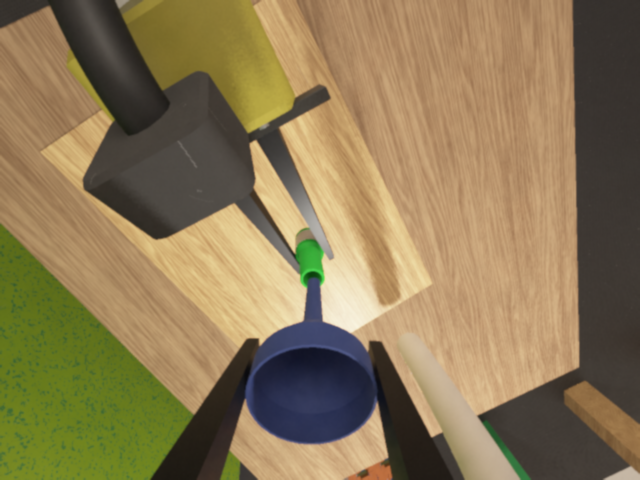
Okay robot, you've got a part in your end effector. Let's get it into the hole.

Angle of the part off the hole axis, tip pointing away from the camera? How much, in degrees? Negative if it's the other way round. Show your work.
Tip at (313, 283)
50 mm back along its center line: (312, 353)
If it were straight, that would be at (323, 363)
The difference has a component of 11.0 px closer to the camera
At about 2.06 px/mm, that's 11.0 / 2.06 = 5.3 mm
Its tail end leans asin(5.3 / 50) = 6° that way, so its tip points farther from the camera
So: +6

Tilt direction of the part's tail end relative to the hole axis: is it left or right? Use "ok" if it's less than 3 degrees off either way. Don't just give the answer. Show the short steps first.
Tip at (313, 283)
50 mm back along its center line: (312, 353)
If it were straight, that would be at (323, 363)
The difference has a component of 9.2 px left
At about 2.86 px/mm, that's 9.2 / 2.86 = 3.2 mm
Its tail end leans asin(3.2 / 50) = 4° that way, so its tip points right
So: left

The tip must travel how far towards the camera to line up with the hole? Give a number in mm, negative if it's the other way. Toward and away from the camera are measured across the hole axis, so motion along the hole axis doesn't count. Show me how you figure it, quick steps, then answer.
Tip at (313, 283), hole at (312, 279)
Gap along the axis ≈ 10.6 mm
Pushed straight in, it lands at (312, 272)
Its miss has a component of 6.8 px closer to the camera
Scale that way ≈ 1.55 px/mm
Offset = 6.8 / 1.55 = 4.4 mm
So: -4.4
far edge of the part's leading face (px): (314, 289)
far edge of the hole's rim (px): (313, 287)
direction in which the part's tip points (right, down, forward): [-0.01, -0.34, 0.94]
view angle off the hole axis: 34 degrees
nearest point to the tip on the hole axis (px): (313, 290)
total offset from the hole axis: 4.4 mm
